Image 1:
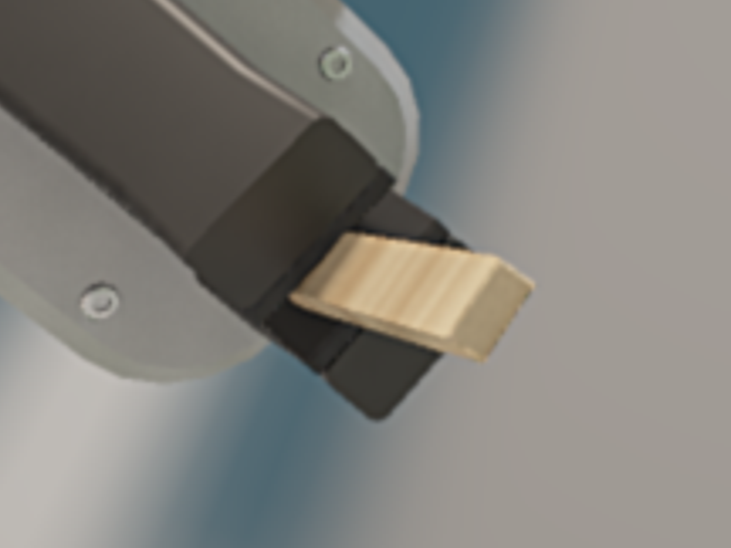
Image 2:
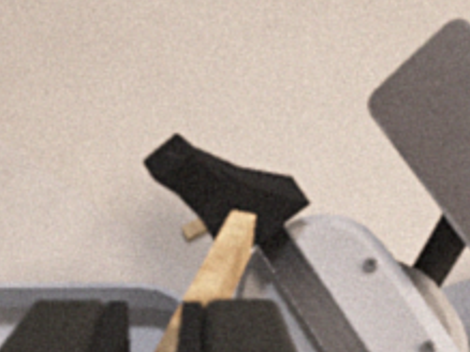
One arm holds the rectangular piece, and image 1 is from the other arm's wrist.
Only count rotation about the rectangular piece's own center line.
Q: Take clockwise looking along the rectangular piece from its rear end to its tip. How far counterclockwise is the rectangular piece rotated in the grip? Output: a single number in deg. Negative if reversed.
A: -5
